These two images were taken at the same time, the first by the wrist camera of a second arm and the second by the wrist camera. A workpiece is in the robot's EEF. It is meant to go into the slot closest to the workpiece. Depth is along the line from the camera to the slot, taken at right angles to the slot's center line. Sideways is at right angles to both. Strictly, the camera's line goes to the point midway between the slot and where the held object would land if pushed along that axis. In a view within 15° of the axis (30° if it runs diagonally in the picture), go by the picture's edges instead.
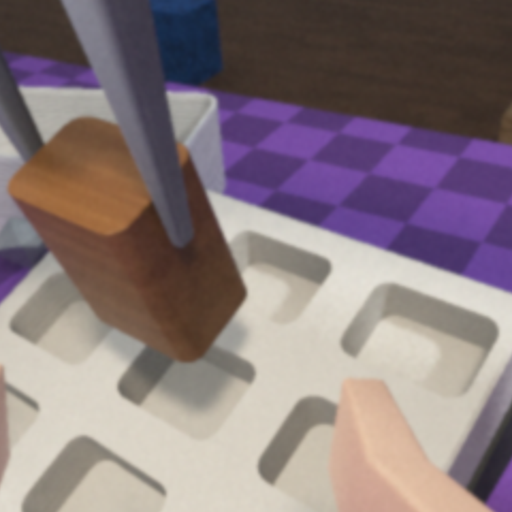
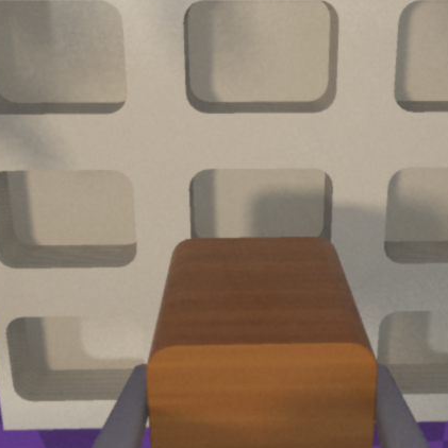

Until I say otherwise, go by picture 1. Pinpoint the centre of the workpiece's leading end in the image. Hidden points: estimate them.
(170,302)
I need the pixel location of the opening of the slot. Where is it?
(184,379)
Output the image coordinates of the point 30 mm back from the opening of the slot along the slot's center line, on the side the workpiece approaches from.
(157,334)
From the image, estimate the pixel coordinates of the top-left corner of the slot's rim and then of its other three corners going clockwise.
(165,320), (263,368), (206,447), (110,389)
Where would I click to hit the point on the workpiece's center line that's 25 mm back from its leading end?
(143,255)
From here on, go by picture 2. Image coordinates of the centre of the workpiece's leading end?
(254,291)
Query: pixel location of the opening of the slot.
(261,218)
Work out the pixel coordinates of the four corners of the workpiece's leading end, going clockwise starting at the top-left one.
(170,237), (337,235), (333,341), (175,344)
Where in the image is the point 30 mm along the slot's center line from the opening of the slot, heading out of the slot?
(264,250)
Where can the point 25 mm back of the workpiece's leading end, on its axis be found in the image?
(257,332)
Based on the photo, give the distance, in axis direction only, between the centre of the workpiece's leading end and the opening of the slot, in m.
0.040
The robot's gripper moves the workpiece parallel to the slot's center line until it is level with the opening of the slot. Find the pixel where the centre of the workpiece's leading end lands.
(251,242)
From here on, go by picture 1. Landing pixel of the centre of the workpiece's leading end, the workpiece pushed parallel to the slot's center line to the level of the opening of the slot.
(205,364)
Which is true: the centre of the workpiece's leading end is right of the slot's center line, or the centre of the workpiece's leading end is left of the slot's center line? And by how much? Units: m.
0.009 m right
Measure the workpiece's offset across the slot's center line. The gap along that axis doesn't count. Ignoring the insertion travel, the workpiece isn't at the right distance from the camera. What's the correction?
Bring it closer to the camera.
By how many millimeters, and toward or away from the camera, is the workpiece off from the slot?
1 mm away from the camera.
